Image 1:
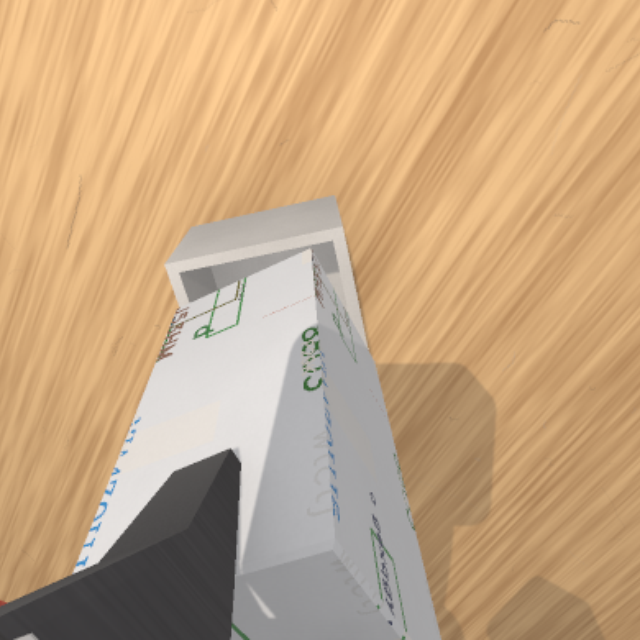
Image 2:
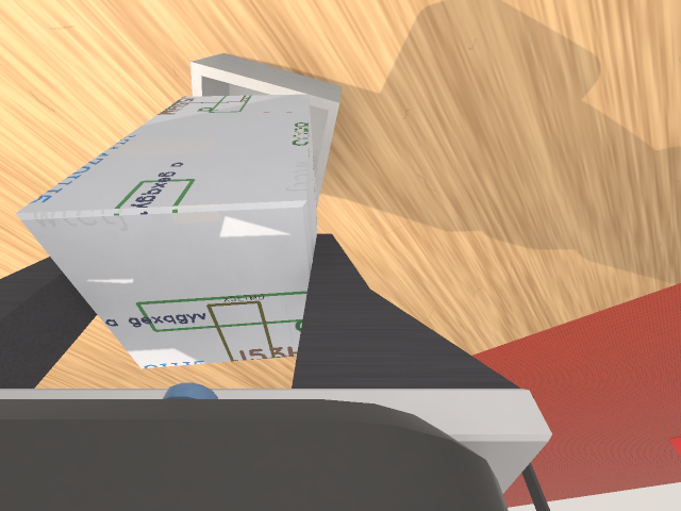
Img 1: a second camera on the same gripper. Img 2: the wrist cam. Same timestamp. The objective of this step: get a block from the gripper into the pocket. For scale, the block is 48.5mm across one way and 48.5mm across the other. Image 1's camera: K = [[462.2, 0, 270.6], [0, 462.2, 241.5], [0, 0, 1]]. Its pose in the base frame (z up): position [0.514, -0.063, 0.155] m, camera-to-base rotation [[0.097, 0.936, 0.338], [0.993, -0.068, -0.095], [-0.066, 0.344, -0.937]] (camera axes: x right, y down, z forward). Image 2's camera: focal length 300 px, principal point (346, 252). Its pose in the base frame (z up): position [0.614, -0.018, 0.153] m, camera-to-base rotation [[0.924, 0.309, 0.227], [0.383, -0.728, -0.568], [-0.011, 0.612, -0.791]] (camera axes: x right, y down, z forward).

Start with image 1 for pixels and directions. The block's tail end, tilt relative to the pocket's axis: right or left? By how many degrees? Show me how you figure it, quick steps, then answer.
Leading end at (277, 334)
50 mm back along its center line: (272, 465)
If it were straight, that would be at (266, 449)
The difference has a component of 7.3 px right
At about 4.28 px/mm, that's 7.3 / 4.28 = 1.7 mm
Its tail end leans asin(1.7 / 50) = 2° that way, so its leading end points left
Answer: right, 2 deg
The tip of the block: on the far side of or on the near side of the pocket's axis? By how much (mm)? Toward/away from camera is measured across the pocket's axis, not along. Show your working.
Image 1: leading end at (277, 334), pocket at (273, 325)
Image 2: leading end at (258, 155), pocket at (262, 154)
Let g be the gap along the axis, d the offset away from image 1's camera, and s the offset to the right in image 1
s ≈ 1.9 mm
In image 1 it looks 2.7 mm out along the axis: 0.51 g + 0.86 d - 0.01 s = 2.7
In image 2 it looks -1.0 mm across the axis (right is positive): 0.99 d - 0.11 s = -1.0
Solving: g = 6.7 mm, d = -0.8 mm
Answer: near side, 0.8 mm
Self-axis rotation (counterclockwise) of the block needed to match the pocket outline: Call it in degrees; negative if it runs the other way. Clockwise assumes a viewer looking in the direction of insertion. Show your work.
Across its leading end, its midline runs from (218, 359) to (342, 307)
Matched to the pocket, that would run from (211, 346) to (347, 321)
So it's rolled about 14° counterclockwise
Answer: -14
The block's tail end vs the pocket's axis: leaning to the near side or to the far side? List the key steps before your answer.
If it were straight, the block would be seen about 32° from end-on
It's seen about 37° from end-on
Its tail end leans 37 - 32 = 5° to the far side, so its leading end points to the near side
Answer: far side
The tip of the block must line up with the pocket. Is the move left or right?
left
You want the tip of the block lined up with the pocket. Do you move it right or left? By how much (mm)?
left, 1.9 mm
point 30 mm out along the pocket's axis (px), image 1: (266, 379)
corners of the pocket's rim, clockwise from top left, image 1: (179, 272), (333, 240), (362, 375), (221, 398)
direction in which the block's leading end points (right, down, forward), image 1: [0.04, -0.44, 0.90]
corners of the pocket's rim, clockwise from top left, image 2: (201, 75), (328, 110), (307, 213), (205, 191)
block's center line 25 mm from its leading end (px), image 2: (249, 179)
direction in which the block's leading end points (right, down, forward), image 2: [-0.09, -0.63, 0.77]
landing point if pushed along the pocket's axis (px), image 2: (262, 149)
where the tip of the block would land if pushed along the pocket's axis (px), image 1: (278, 324)
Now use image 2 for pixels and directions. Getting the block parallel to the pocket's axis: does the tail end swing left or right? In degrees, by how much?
left, 6 deg
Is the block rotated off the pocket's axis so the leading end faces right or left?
left
